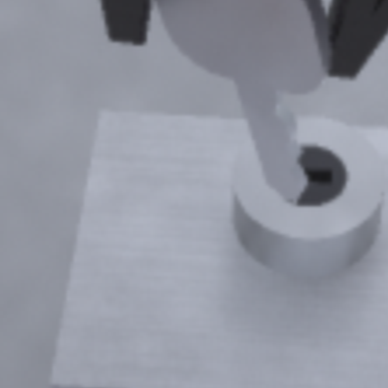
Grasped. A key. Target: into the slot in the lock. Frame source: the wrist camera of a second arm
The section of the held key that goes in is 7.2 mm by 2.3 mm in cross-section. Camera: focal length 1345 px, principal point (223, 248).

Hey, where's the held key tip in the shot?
(293, 195)
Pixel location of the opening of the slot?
(308, 175)
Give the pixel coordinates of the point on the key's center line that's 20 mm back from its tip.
(269, 113)
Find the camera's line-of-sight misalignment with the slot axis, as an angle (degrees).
37 deg
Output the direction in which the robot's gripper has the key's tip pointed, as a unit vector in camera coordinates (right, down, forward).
[0.22, 0.57, 0.79]
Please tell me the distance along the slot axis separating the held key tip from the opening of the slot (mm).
11.4 mm
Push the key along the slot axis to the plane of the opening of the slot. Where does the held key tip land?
(291, 235)
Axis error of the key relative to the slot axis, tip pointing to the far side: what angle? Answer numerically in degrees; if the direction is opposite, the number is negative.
-1
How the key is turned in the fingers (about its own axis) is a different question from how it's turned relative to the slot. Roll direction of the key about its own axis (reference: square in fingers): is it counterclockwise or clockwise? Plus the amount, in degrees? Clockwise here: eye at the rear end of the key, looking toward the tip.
Clockwise, 23 deg
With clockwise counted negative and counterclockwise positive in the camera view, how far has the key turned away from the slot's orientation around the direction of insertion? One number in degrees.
-23°
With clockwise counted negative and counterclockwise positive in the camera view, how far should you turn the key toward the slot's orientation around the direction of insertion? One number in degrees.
+23°
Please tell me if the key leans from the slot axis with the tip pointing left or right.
Right
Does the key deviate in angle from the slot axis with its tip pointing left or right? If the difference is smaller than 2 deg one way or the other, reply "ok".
Right
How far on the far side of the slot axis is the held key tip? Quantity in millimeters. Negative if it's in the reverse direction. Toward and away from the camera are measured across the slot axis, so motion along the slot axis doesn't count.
-12.6
